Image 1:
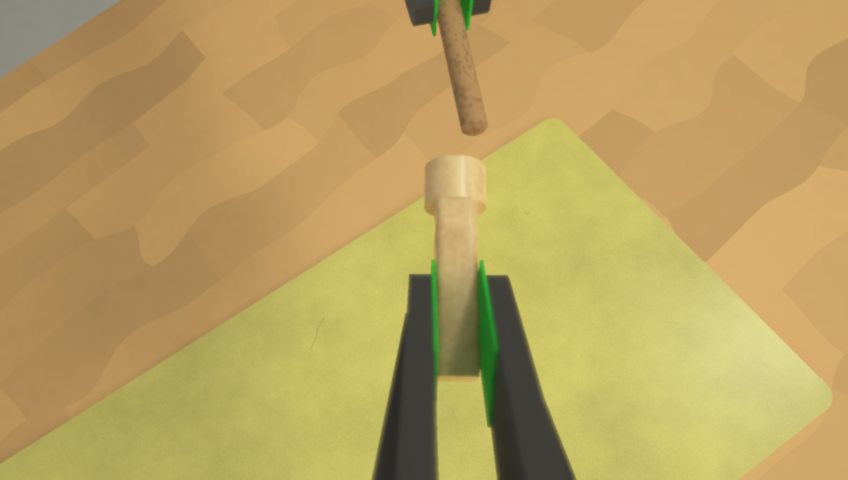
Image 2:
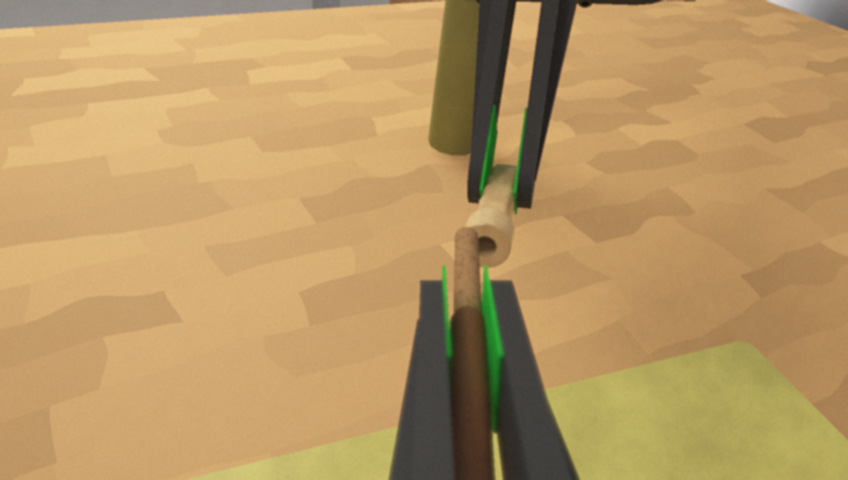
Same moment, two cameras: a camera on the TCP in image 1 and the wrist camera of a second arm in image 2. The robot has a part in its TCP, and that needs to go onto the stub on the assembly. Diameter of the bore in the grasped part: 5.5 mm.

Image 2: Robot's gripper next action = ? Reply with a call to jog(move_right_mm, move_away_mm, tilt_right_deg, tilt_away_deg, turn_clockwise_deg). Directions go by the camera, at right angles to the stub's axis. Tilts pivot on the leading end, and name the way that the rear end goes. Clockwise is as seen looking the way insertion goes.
jog(-4.1, -5.5, -10, -1, 0)
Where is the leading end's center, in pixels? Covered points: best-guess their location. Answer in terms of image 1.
(454, 167)
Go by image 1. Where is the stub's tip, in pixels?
(475, 131)
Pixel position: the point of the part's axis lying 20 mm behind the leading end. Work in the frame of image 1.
(455, 265)
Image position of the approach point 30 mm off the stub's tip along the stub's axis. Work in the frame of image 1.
(509, 281)
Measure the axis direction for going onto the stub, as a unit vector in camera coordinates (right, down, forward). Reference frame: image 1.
[-0.17, -0.94, 0.31]
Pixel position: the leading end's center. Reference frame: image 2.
(485, 246)
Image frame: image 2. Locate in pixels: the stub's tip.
(466, 235)
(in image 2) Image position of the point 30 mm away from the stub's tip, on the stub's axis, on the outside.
(465, 182)
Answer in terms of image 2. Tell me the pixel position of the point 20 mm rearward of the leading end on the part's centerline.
(496, 210)
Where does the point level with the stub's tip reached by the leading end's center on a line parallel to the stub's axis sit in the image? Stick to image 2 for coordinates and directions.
(485, 256)
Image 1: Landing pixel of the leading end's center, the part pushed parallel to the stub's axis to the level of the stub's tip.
(450, 146)
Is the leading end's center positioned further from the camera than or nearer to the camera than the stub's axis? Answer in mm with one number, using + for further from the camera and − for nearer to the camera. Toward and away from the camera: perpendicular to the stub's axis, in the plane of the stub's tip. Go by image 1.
+4
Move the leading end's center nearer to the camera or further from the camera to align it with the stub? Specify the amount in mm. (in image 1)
4 mm nearer
